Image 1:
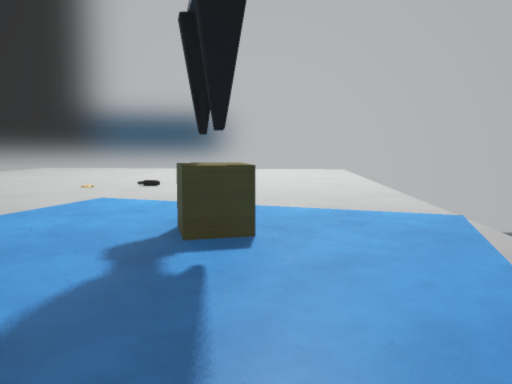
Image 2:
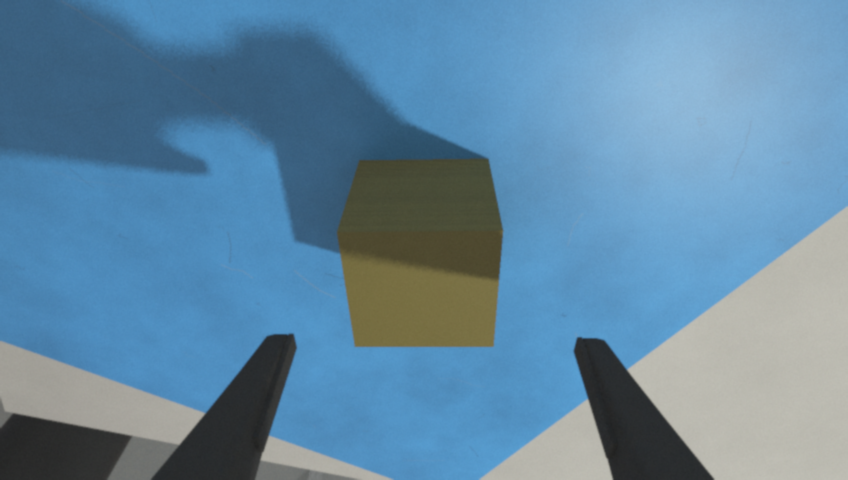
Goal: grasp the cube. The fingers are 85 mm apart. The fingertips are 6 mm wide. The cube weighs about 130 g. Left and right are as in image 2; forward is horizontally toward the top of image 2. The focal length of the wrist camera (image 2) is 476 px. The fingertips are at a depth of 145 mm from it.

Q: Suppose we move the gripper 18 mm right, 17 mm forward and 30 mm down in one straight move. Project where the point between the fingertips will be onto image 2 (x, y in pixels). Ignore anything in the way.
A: (488, 240)

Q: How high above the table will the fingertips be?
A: 47 mm

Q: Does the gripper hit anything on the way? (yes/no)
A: yes

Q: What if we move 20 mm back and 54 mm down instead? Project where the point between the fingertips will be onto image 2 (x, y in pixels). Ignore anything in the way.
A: (434, 279)

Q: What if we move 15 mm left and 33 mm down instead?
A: (393, 272)

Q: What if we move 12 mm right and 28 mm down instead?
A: (467, 283)

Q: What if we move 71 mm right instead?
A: (668, 346)
